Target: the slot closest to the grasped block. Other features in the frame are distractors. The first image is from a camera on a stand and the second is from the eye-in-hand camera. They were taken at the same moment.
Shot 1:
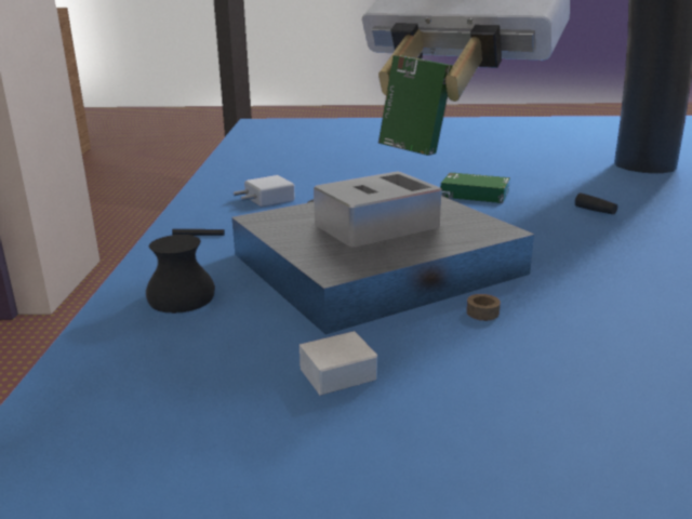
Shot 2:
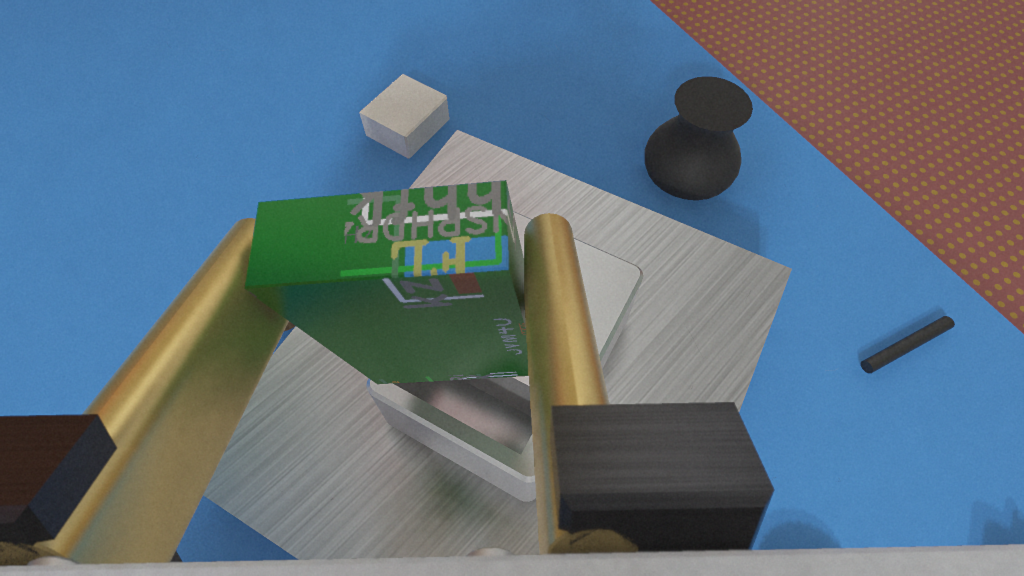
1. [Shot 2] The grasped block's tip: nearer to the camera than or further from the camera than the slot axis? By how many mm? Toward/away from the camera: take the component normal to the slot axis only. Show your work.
Shot 2: tip at (457,350), slot at (469,389)
Shot 1: tip at (406,148), slot at (404,182)
Let g be the gap along the axis, d the offset away from shot 2's camera, and s the offset to the right in shot 2
s ≈ -1.2 mm
In shot 2 it looks 10.4 mm out along the axis: 0.35 g + 0.94 d + 0.01 s = 10.4
In shot 1 it looks 24.9 mm out along the axis: 0.96 g - 0.27 d + 0.06 s = 24.9
Solving: g = 26.4 mm, d = 1.3 mm
=> further, 1.3 mm

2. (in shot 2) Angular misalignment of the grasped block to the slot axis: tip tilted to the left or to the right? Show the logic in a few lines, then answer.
Tip at (457,350)
50 mm back along its center line: (401,270)
If it were straight, that would be at (436,239)
The difference has a component of 38.9 px to the left
At about 5.58 px/mm, that's 38.9 / 5.58 = 7.0 mm
Its rear end leans asin(7.0 / 50) = 8° that way, so its tip points to the right
=> right

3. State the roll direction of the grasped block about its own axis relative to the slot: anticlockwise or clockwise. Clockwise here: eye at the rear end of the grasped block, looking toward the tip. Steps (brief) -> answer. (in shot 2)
Across its tip, its midline runs from (379,355) to (538,345)
Matched to the slot, that would run from (392,316) to (528,386)
So it's rolled about 30° anticlockwise
=> anticlockwise

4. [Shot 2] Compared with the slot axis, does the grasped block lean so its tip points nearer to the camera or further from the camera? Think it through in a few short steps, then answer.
Tip at (457,350)
50 mm back along its center line: (401,270)
If it were straight, that would be at (436,239)
The difference has a component of 22.3 px nearer to the camera
At about 4.58 px/mm, that's 22.3 / 4.58 = 4.9 mm
Its rear end leans asin(4.9 / 50) = 6° that way, so its tip points further from the camera
=> further

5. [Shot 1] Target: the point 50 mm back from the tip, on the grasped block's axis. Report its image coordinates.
(419,80)

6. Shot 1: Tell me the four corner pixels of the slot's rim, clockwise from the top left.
(378,177), (398,173), (432,187), (411,191)

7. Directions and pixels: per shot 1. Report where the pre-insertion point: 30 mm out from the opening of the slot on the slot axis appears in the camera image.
(405,143)

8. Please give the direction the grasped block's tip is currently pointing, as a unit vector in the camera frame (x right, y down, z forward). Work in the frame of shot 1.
[-0.15, 0.93, 0.34]

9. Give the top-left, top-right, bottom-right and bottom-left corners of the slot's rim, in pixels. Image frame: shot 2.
(423,331), (551,397), (520,454), (388,381)

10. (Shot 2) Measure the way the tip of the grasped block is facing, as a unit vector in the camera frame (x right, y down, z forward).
[0.11, 0.38, 0.92]

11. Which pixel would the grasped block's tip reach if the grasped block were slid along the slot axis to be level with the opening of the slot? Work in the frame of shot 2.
(464,386)

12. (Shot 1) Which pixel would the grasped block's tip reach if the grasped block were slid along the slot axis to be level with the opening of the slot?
(406,182)
